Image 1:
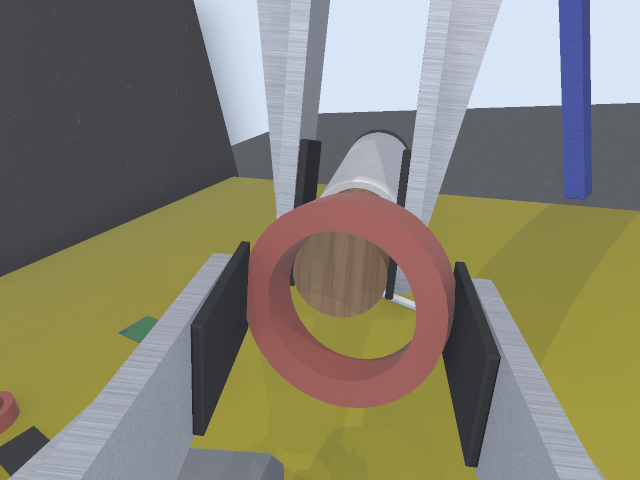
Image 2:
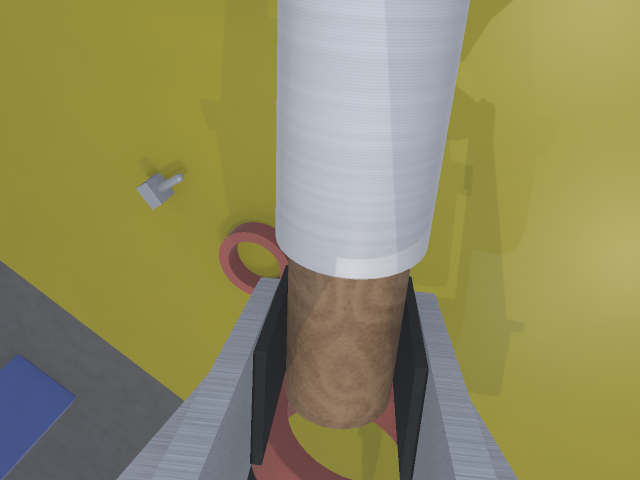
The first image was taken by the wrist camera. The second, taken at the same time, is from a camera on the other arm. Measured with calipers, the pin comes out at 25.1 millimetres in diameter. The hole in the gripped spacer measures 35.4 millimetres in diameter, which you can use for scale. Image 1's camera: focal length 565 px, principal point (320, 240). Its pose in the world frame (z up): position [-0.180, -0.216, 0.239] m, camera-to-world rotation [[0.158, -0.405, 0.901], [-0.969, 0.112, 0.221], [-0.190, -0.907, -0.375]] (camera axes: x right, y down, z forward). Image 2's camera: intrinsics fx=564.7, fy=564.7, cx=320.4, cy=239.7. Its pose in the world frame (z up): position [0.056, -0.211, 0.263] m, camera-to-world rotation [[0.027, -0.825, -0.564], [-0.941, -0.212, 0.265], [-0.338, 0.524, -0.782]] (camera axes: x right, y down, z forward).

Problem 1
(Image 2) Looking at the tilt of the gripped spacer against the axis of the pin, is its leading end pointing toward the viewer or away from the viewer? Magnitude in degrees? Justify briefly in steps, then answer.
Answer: Leading end at (356, 422)
10 mm back along its center line: (345, 450)
If it were straight, that would be at (353, 449)
The difference has a component of 3.1 px toward the viewer
At about 3.23 px/mm, that's 3.1 / 3.23 = 1.0 mm
Its rear end leans asin(1.0 / 10) = 6° that way, so its leading end points away from the viewer
Answer: Away, 6°

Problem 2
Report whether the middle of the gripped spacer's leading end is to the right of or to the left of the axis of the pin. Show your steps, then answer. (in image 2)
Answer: Leading end at (356, 422), pin at (338, 387)
Gap along the axis ≈ 10.3 mm
Pushed straight on, it lands at (360, 392)
Its miss has a component of 22.9 px to the right
Scale that way ≈ 4.21 px/mm
Offset = 22.9 / 4.21 = 5.4 mm
Answer: Right

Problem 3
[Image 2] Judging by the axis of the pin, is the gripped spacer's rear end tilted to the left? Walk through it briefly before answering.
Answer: Leading end at (356, 422)
10 mm back along its center line: (345, 450)
If it were straight, that would be at (353, 449)
The difference has a component of 8.3 px to the left
At about 3.94 px/mm, that's 8.3 / 3.94 = 2.1 mm
Its rear end leans asin(2.1 / 10) = 12° that way, so its leading end points to the right
Answer: Yes

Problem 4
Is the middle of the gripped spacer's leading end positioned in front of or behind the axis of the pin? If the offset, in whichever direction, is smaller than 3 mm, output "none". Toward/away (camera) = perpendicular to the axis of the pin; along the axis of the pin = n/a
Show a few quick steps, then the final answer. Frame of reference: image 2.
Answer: Image 2: leading end at (356, 422), pin at (338, 387)
Image 1: leading end at (355, 291), pin at (339, 275)
Let g be the gap along the axis, d the offset away from image 2's camera, and s the offset to the right in image 2
s ≈ 5.4 mm
In image 2 it looks 7.9 mm out along the axis: 0.7 g - 0.71 d + 0.02 s = 7.9
In image 1 it looks 2.5 mm out along the axis: 0.42 g + 0.88 d - 0.23 s = 2.5
Solving: g = 10.4 mm, d = -0.7 mm
Answer: none
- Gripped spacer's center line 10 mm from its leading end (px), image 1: (341, 304)
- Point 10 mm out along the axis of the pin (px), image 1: (333, 291)
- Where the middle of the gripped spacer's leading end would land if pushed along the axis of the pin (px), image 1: (360, 274)

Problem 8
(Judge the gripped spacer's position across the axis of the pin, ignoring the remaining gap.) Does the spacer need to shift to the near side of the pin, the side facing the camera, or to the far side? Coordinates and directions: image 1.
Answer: far

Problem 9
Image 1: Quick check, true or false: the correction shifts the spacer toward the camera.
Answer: False
